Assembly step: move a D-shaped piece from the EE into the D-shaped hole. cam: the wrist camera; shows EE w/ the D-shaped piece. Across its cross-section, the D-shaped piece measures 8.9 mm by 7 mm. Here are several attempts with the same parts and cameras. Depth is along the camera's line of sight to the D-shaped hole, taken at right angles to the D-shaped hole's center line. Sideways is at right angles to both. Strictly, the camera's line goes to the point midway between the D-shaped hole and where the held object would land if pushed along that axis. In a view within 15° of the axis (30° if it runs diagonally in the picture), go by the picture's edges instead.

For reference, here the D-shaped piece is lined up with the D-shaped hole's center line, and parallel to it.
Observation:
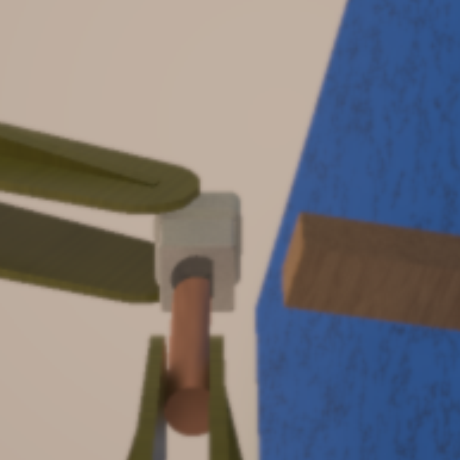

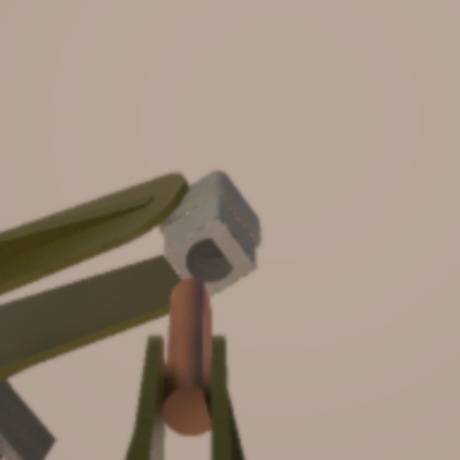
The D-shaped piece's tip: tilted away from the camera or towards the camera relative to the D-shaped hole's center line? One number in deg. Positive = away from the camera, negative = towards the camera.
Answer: 0.0
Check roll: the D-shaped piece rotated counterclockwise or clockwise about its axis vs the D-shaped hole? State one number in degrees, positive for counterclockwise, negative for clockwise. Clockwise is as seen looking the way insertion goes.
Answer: -21.4
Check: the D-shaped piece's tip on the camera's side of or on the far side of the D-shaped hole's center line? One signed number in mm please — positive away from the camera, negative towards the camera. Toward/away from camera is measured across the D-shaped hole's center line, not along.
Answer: -4.3
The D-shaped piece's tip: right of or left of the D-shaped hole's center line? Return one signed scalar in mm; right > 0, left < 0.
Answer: -2.9
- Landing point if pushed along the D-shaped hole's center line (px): [196, 241]
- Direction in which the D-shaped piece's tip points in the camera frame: [-0.06, -0.33, 0.94]

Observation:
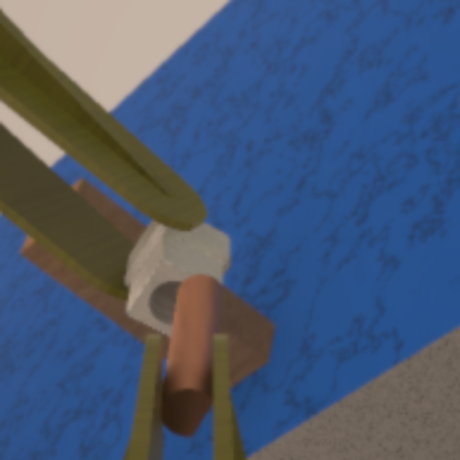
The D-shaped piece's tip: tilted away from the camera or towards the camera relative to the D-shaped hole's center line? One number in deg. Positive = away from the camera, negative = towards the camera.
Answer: -0.2
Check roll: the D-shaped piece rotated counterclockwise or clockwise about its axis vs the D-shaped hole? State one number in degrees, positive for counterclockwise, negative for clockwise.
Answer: 3.4
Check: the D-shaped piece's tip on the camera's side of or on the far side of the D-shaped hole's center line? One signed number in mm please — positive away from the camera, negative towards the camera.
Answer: -9.7
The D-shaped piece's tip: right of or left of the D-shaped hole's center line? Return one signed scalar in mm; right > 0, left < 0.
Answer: 5.0
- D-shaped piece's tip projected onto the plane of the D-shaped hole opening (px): [203, 261]
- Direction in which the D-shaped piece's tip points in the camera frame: [-0.01, -0.35, 0.94]

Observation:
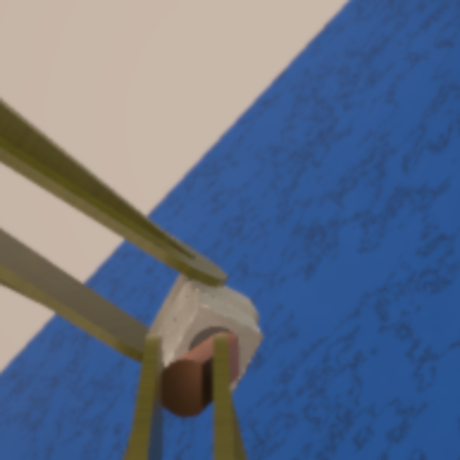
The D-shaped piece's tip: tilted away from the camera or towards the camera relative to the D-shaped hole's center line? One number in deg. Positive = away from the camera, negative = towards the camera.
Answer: 16.7
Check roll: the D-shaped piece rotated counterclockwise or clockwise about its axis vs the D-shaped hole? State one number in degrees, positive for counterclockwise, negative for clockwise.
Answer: 30.1
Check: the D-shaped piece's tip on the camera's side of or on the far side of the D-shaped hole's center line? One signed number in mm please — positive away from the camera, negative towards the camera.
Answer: -1.1
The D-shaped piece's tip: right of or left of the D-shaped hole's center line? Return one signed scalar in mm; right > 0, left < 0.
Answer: 1.5
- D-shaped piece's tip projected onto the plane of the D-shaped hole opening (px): [219, 343]
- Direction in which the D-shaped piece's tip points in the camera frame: [0.12, 0.07, 0.99]
